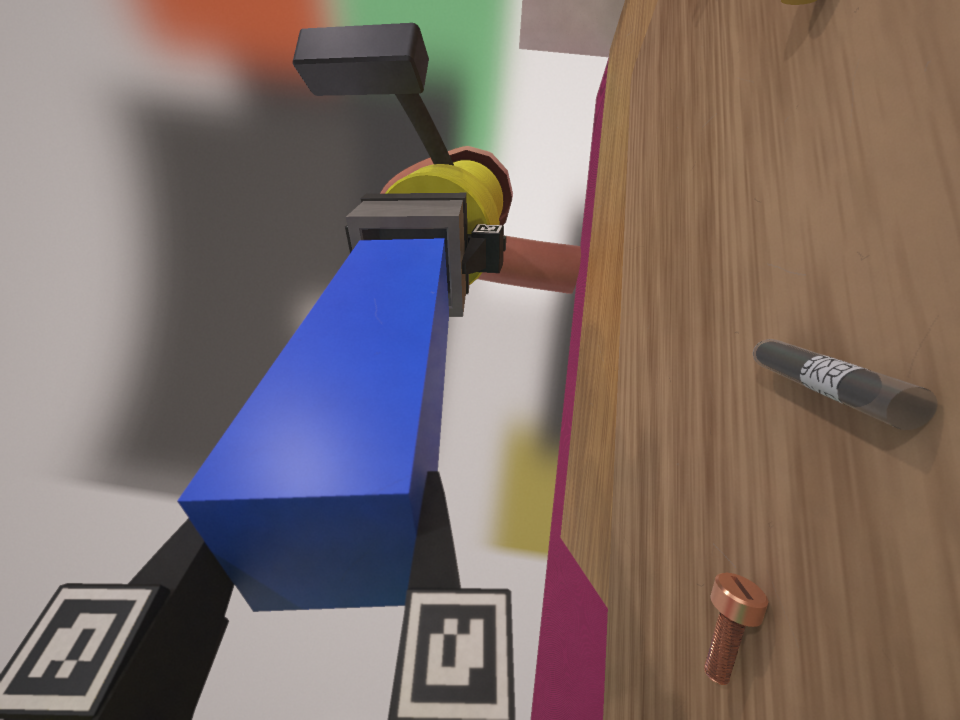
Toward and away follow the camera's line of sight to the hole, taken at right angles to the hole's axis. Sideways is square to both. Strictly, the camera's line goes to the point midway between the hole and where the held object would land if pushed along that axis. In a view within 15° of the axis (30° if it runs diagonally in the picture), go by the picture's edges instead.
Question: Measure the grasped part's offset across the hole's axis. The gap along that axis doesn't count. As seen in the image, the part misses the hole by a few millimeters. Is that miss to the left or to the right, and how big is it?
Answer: To the right, 1.1 mm
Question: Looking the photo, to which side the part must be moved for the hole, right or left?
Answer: Left
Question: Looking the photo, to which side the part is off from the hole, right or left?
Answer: Right
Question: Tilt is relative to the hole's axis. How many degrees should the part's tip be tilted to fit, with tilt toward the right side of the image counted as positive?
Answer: 3°
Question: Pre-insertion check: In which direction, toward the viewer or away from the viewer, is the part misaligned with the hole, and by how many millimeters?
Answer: Toward the viewer, 5.0 mm
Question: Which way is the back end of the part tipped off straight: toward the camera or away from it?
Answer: The back end is tipped toward the camera.
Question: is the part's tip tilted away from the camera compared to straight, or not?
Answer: yes
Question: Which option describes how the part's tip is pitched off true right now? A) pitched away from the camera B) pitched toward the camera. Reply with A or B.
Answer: A
